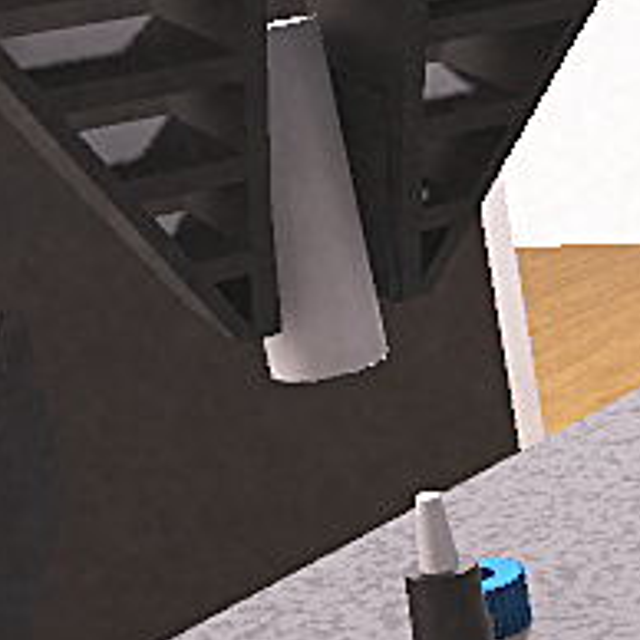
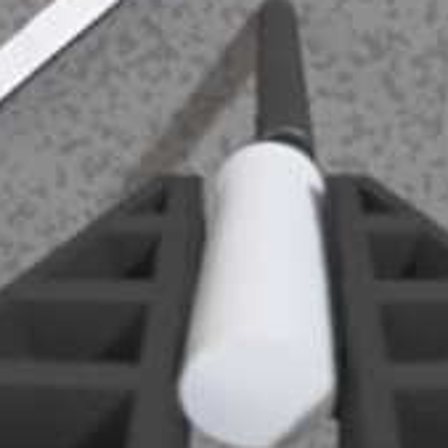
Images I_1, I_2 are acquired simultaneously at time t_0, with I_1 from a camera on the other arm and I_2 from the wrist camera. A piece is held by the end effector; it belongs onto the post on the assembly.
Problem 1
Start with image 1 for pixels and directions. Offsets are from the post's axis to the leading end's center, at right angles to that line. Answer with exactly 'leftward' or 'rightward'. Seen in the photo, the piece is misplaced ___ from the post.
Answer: leftward
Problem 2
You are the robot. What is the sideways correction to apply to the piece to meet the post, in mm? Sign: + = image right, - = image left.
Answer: +8.7 mm
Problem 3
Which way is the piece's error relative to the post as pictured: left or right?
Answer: Left
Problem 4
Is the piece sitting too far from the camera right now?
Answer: Yes
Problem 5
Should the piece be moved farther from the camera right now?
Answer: No
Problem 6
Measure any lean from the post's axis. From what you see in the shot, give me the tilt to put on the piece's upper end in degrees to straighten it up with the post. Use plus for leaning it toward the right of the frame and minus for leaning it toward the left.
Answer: 2°
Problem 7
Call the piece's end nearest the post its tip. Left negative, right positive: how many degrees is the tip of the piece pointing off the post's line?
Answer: 2°
